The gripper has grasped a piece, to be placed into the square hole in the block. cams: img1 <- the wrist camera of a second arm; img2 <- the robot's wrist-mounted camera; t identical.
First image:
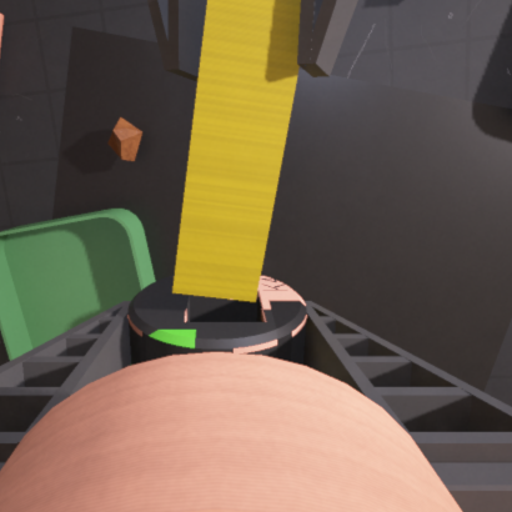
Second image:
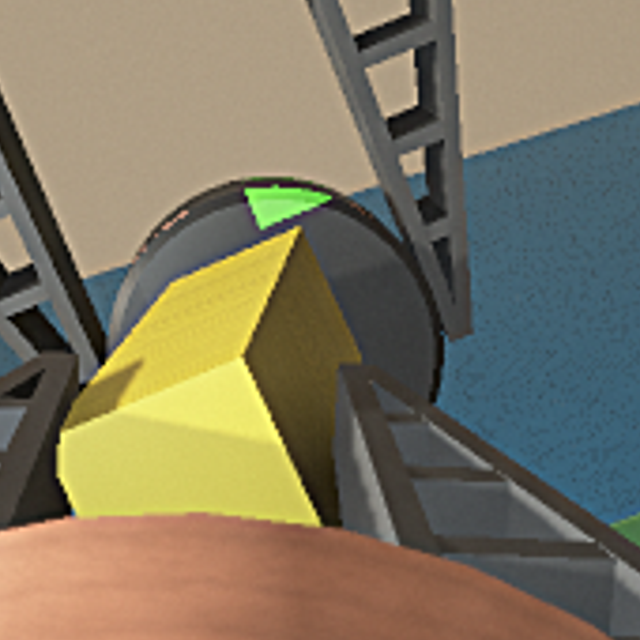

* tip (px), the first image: (212, 281)
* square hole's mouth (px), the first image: (224, 304)
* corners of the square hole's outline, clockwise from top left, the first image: (189, 290), (257, 290), (264, 321), (184, 321)
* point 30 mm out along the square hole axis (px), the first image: (224, 213)
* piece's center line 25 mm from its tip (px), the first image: (224, 201)
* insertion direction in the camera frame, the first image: [0.00, 0.95, 0.30]
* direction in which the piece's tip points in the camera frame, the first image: [-0.14, 0.94, 0.31]
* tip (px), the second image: (265, 319)
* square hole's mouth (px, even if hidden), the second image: (253, 337)
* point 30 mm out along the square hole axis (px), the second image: (259, 379)
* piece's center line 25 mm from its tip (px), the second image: (248, 359)
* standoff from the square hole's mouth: 9.7 mm
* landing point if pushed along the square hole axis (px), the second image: (263, 307)
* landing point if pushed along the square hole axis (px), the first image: (212, 309)
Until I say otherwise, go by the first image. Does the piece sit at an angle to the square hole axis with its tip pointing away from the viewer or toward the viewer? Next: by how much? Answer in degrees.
1° away
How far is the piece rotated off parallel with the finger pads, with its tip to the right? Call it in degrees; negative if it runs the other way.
-8
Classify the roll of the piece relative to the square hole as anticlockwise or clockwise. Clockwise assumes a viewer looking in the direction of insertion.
anticlockwise
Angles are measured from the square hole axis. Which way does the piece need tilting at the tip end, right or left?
Right
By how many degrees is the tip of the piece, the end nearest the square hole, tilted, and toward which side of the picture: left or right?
8° to the left
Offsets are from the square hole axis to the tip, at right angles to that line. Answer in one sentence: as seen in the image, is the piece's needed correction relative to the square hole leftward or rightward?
Its needed correction is rightward.
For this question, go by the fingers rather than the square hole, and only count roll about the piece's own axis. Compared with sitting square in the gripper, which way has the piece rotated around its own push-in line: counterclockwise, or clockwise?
It has rotated counterclockwise, by 27 degrees.
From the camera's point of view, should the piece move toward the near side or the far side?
Toward the far side.
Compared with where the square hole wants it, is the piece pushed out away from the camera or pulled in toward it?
Pulled in
